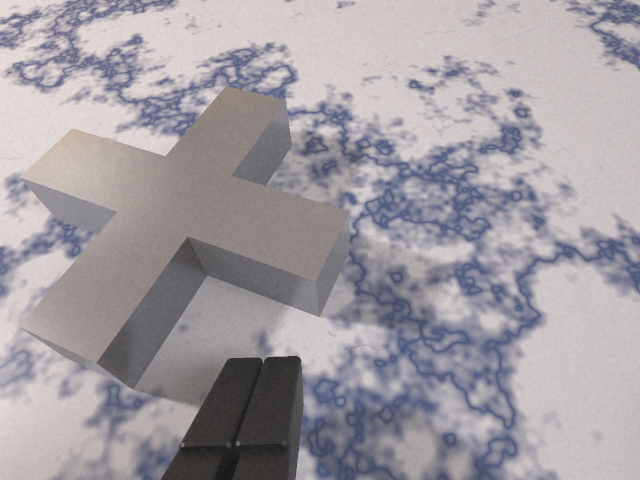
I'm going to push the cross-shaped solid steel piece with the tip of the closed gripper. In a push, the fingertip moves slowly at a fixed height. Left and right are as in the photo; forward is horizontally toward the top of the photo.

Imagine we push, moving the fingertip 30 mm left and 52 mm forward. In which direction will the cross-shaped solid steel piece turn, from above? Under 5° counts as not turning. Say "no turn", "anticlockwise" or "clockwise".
no turn

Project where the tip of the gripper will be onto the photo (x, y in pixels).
(182, 222)

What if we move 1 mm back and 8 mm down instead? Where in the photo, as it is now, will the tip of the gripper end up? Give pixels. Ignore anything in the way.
(269, 396)

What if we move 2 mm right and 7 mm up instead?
(268, 374)

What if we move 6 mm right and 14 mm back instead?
(285, 445)

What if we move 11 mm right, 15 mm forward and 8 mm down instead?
(312, 336)
